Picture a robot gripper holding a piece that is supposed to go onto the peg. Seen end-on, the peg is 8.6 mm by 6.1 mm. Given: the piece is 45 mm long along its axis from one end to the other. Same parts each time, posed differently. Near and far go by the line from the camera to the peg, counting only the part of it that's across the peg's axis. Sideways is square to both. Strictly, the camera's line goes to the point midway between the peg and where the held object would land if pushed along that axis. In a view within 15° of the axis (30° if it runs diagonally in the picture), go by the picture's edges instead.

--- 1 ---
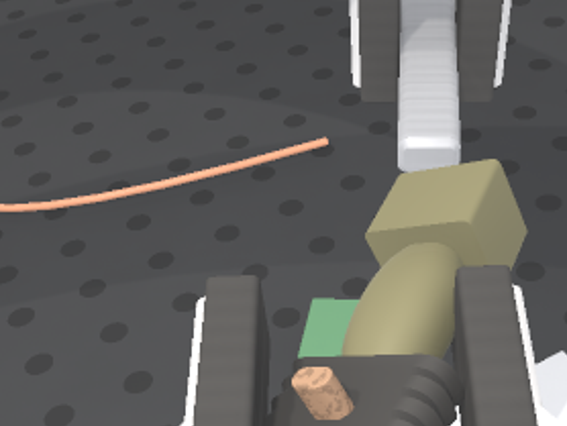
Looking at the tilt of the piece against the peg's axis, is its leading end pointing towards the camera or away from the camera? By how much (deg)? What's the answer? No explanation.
Away, 3°

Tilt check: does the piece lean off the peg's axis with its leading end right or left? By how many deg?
Right, 19°

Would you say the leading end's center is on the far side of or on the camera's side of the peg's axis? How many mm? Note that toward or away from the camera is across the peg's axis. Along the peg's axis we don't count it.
Far side, 1 mm

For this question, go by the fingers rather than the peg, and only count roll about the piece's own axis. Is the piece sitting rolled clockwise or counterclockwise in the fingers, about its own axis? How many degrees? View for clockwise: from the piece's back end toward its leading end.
Counterclockwise, 25°

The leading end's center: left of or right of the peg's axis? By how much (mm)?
Right, 4 mm

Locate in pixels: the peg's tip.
(428, 159)

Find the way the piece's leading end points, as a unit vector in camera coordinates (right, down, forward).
[0.39, -0.72, 0.57]

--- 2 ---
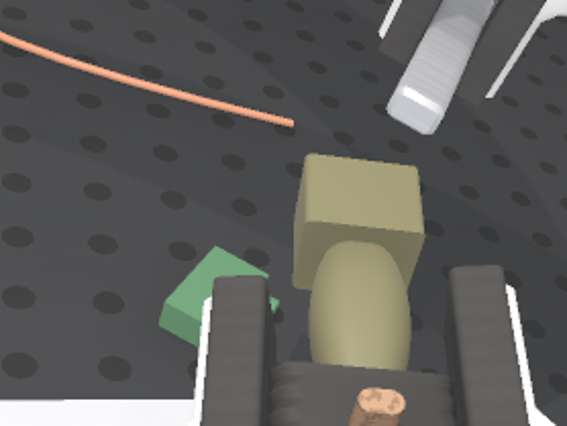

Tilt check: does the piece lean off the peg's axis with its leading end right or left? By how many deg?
Left, 20°

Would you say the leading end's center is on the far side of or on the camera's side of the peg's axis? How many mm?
Camera's side, 4 mm

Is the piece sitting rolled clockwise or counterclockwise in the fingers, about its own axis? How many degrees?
Clockwise, 12°

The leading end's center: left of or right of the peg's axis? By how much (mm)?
Left, 2 mm

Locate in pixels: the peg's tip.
(413, 113)

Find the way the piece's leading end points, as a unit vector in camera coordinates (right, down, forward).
[-0.02, -0.80, 0.61]
